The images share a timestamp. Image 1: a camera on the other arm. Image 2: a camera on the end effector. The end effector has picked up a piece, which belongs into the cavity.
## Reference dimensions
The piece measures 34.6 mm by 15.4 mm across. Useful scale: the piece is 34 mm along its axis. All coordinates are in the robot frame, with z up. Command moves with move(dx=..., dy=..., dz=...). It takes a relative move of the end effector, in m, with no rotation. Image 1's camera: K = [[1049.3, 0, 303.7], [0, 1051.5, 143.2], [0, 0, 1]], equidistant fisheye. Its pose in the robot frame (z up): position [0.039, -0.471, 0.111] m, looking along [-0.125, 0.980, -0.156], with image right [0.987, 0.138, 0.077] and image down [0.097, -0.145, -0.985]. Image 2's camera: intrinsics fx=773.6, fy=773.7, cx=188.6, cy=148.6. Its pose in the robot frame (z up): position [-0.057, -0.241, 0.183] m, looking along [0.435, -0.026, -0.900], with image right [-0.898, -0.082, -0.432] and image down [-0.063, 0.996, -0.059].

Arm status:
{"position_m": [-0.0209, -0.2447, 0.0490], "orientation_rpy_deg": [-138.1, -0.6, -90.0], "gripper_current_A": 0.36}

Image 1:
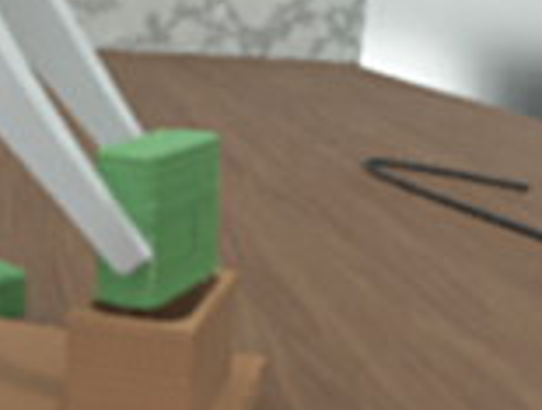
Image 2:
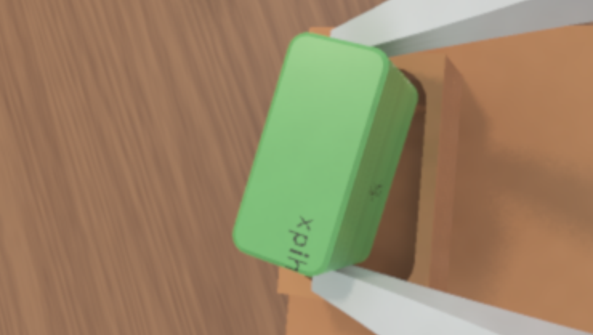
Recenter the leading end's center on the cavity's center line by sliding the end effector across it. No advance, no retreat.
move(dx=-0.0005, dy=0.0022, dz=0.0000)
